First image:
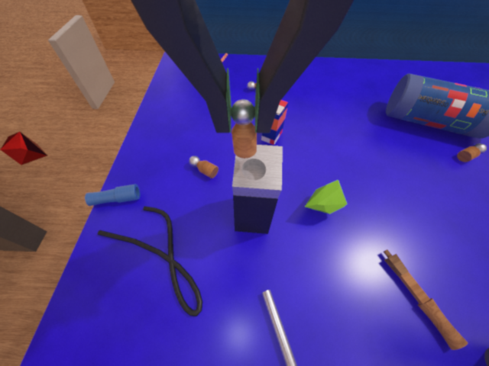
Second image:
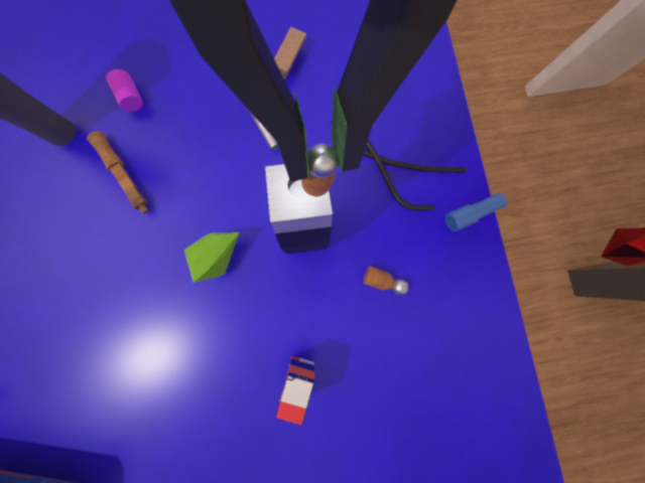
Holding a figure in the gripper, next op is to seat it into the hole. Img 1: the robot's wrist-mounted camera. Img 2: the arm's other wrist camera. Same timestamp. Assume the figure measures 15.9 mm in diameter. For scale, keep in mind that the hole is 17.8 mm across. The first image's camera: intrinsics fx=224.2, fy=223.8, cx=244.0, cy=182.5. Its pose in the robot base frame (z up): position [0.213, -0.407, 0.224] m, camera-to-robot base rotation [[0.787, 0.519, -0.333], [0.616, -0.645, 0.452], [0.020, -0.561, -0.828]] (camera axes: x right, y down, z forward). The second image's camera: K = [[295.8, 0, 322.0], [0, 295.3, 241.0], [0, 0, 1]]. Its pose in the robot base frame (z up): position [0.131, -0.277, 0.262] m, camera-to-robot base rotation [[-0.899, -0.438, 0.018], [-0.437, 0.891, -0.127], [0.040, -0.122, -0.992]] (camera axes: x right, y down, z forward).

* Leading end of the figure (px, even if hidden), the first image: [245, 150]
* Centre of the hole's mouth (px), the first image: [253, 169]
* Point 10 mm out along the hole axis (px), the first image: [254, 162]
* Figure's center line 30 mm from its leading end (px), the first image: [243, 114]
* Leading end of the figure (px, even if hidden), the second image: [315, 182]
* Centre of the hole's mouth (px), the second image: [302, 184]
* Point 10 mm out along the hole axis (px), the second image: [301, 175]
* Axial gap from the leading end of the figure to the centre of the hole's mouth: 13.3 mm
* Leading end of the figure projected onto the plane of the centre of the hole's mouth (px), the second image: [316, 194]
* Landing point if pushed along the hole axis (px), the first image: [245, 159]
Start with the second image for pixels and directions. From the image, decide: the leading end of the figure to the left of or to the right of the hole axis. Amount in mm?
Right, 7.5 mm
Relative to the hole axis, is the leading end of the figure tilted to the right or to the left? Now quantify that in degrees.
Left, 4.7°
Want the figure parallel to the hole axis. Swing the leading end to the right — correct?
Yes
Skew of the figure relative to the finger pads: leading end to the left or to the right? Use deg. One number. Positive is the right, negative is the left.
-2.7
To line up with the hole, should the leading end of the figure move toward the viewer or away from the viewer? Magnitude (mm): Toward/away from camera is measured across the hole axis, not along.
Away, 6.9 mm
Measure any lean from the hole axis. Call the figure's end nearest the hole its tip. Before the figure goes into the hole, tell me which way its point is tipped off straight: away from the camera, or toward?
Away
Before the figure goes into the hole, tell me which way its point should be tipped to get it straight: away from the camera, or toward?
Toward
